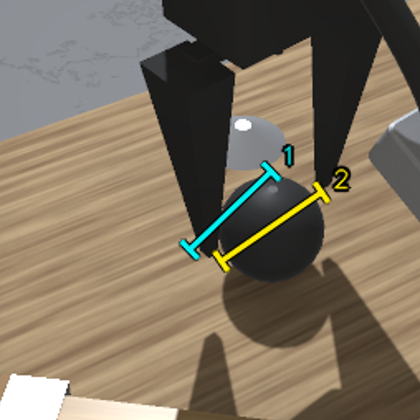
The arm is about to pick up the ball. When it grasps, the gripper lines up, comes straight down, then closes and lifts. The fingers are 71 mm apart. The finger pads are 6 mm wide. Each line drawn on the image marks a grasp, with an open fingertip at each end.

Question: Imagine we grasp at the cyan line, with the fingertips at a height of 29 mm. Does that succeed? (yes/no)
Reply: no
